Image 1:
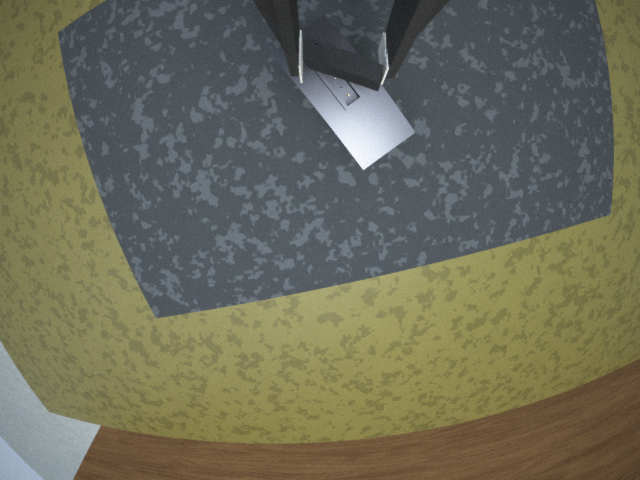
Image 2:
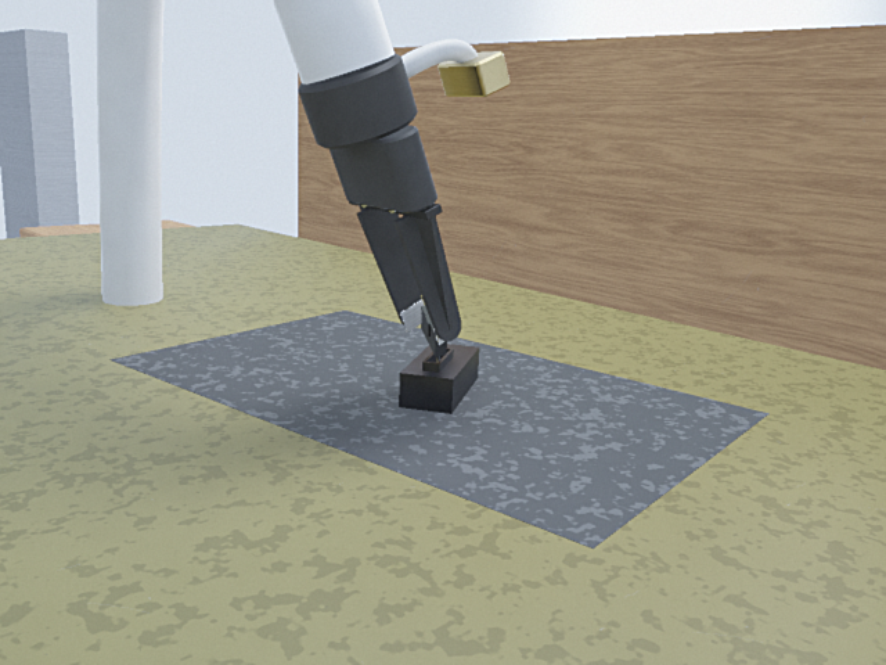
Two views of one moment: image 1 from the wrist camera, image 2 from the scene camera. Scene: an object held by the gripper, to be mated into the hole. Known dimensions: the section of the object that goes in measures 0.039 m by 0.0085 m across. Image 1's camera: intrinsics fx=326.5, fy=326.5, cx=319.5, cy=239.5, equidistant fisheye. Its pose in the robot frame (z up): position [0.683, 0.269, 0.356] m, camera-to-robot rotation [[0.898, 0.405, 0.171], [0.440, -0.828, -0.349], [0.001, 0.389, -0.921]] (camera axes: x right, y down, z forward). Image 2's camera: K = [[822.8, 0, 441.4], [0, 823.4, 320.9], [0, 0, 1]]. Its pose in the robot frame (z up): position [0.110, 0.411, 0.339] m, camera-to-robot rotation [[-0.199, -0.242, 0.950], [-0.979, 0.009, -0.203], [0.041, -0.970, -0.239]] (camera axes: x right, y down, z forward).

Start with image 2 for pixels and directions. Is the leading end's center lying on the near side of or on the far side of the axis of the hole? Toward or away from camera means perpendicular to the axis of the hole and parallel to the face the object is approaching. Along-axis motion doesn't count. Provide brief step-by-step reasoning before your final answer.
Leading end at x=433, y=342, hole at x=438, y=355
Gap along the axis ≈ 8.2 mm
Pushed straight in, it lands at x=433, y=352
Its miss has a component of 2.1 px to the far side
Scale that way ≈ 0.38 px/mm
Offset = 2.1 / 0.38 = 5.5 mm
So: far side
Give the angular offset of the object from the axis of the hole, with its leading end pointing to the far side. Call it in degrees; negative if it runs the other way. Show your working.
If it were straight, the object would be seen about 75° from end-on
It's seen about 57° from end-on
Its rear end leans 75 - 57 = 18° to the near side, so its leading end points to the far side
So: 18
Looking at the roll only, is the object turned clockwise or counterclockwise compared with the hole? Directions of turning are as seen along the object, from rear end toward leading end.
counterclockwise
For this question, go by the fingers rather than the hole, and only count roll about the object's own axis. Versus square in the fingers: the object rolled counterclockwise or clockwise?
clockwise
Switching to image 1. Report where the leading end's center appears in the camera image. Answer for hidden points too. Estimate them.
x=346, y=72
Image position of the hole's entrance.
x=332, y=73
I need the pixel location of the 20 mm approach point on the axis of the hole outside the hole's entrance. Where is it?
x=333, y=69
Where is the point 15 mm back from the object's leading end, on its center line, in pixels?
x=341, y=63
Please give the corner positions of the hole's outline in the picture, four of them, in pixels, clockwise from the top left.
x=303, y=51, x=316, y=42, x=360, y=96, x=347, y=106
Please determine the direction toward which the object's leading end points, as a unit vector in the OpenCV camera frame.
[0.23, -0.19, 0.95]
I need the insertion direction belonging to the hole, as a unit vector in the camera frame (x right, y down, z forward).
[0.00, -0.39, 0.92]
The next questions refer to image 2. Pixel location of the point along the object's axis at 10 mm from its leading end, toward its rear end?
x=433, y=330
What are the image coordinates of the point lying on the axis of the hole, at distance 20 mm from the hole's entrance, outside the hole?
x=439, y=328
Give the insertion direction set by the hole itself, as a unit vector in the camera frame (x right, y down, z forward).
[-0.04, 0.97, 0.24]
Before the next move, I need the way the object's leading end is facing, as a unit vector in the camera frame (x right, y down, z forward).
[-0.02, 0.85, 0.52]
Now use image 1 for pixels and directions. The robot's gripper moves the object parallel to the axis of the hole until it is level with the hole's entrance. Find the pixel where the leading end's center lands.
x=344, y=74
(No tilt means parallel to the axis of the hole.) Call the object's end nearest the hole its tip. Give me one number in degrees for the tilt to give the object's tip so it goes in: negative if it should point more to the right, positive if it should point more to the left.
+13°
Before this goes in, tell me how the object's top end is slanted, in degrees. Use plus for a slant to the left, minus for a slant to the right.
+13°
